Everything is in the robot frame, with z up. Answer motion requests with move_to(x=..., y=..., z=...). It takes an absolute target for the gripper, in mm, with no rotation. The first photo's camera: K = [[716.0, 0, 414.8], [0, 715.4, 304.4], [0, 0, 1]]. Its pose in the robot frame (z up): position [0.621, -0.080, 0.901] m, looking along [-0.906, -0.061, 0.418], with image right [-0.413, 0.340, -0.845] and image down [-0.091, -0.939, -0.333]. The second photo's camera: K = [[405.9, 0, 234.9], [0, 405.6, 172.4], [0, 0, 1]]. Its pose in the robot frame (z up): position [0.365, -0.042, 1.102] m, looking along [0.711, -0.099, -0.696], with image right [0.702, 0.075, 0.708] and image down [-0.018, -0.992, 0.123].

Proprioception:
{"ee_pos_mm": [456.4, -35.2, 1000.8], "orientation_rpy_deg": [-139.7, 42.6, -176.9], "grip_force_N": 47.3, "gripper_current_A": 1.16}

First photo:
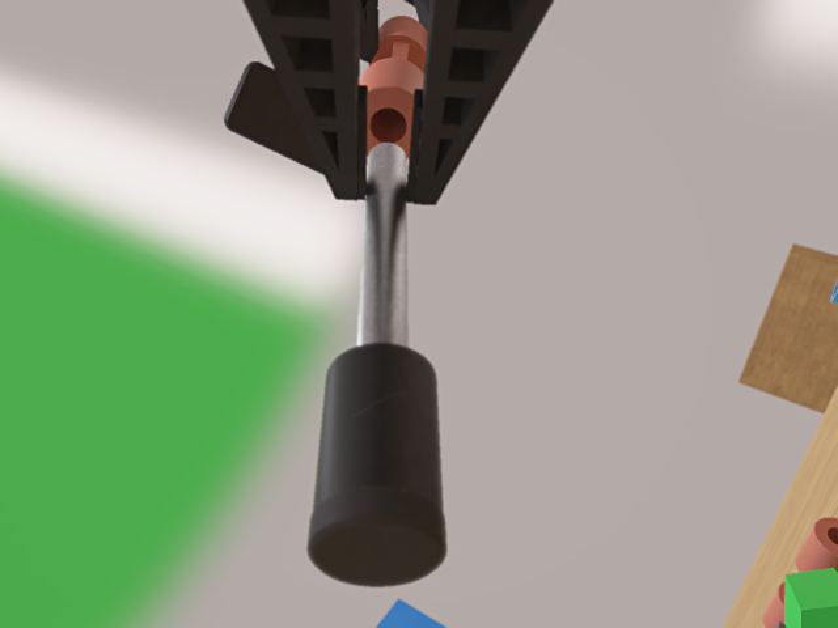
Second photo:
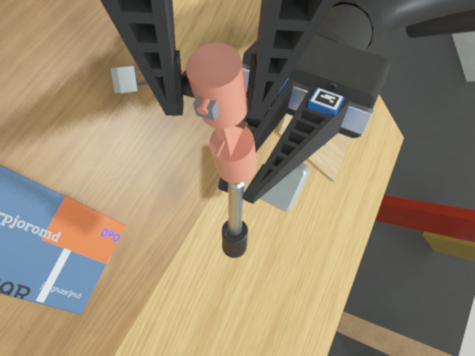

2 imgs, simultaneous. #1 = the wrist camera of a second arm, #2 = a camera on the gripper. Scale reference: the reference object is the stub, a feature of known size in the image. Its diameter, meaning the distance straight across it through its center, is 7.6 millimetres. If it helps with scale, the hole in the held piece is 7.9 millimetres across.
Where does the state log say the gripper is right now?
[456.4, -35.2, 1000.8]
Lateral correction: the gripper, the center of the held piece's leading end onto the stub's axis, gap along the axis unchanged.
move_to(x=456.4, y=-35.2, z=1000.8)
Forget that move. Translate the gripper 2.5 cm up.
move_to(x=456.4, y=-35.2, z=1025.8)
